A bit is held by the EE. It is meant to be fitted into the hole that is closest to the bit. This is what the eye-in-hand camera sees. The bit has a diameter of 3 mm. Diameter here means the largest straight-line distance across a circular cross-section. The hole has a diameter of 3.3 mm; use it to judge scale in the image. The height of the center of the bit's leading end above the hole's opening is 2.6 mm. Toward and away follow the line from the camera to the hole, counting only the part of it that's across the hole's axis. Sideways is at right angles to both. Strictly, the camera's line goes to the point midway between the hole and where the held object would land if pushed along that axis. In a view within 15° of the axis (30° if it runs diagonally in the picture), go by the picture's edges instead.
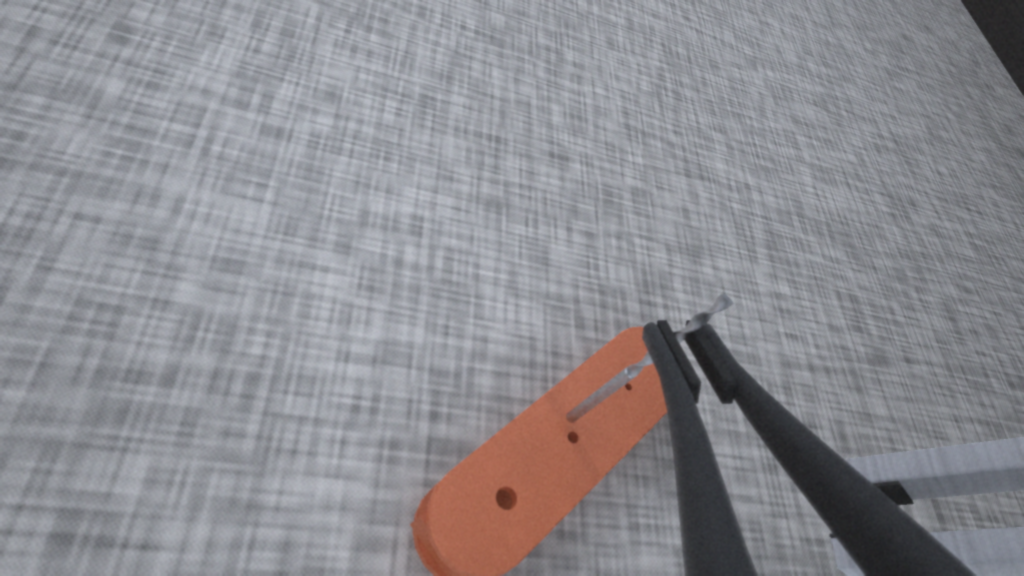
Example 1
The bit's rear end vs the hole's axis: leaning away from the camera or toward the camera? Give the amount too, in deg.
away, 12.4°
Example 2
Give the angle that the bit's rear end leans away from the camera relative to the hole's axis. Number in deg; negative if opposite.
12.4
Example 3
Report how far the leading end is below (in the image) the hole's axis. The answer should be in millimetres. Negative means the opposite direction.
-4
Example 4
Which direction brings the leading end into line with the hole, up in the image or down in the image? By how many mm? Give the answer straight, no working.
down, 4 mm
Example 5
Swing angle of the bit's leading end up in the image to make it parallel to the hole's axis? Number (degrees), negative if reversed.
0.1
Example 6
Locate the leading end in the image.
(569, 418)
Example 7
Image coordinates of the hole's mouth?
(573, 437)
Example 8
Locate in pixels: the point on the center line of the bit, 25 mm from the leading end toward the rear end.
(628, 373)
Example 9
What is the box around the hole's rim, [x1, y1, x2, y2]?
[567, 431, 578, 443]
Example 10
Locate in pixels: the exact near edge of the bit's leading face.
(566, 420)
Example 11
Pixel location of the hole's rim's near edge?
(568, 440)
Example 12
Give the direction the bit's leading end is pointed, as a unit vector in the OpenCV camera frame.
[-0.50, 0.57, 0.65]
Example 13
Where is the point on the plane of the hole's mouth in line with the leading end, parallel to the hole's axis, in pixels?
(565, 421)
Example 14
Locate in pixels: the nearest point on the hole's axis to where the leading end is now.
(577, 434)
